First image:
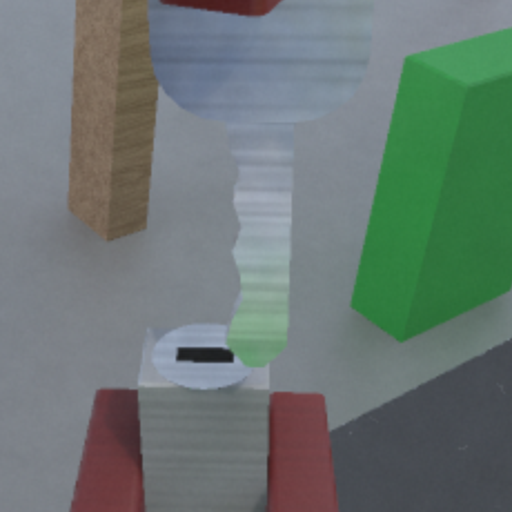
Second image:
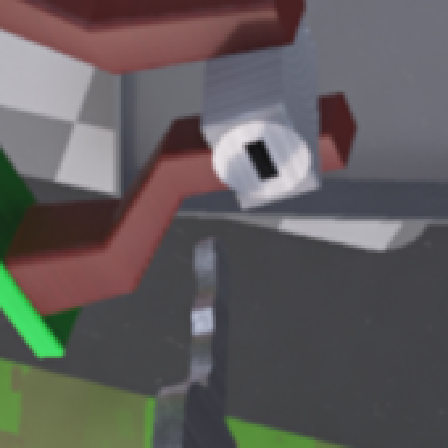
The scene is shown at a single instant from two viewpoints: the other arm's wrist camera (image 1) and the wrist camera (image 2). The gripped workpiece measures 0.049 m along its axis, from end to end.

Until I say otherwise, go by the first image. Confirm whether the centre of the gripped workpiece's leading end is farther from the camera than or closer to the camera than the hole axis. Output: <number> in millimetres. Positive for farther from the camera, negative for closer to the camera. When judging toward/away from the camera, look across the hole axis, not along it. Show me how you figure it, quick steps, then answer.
The first image: tip at (255, 359), hole at (205, 355)
The second image: tip at (213, 243), hole at (261, 160)
Let g be the gap along the axis, d the offset away from the first image's camera, and s the offset to the right in the first image
s ≈ 5.7 mm
In the first image it looks -0.5 mm out along the axis: 0.79 g + 0.62 d - 0.02 s = -0.5
In the second image it looks -6.2 mm across the axis (right is positive): 0.92 d + 0.4 s = -6.2
Solving: g = 6.7 mm, d = -9.2 mm
=> -9.2
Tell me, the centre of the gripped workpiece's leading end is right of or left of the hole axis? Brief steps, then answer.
Tip at (255, 359), hole at (205, 355)
Gap along the axis ≈ 6.7 mm
Pushed straight in, it lands at (255, 406)
Its miss has a component of 49.5 px right
Scale that way ≈ 8.71 px/mm
Offset = 49.5 / 8.71 = 5.7 mm
=> Right
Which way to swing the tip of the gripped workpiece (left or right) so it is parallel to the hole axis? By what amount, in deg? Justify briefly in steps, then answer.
Tip at (255, 359)
30 mm back along its center line: (258, 105)
If it were straight, that would be at (259, 104)
The difference has a component of 0.1 px left
At about 10.8 px/mm, that's 0.1 / 10.8 = 0.0 mm
Its back end leans asin(0.0 / 30) = 0° that way
=> 0 deg
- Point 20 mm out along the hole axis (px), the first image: (202, 209)
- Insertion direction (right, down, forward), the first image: [0.03, 0.82, 0.57]
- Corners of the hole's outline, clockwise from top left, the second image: (241, 144), (262, 137), (280, 175), (260, 181)
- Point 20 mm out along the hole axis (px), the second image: (259, 266)
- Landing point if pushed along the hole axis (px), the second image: (215, 210)
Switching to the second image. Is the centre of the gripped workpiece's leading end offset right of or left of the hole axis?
Left
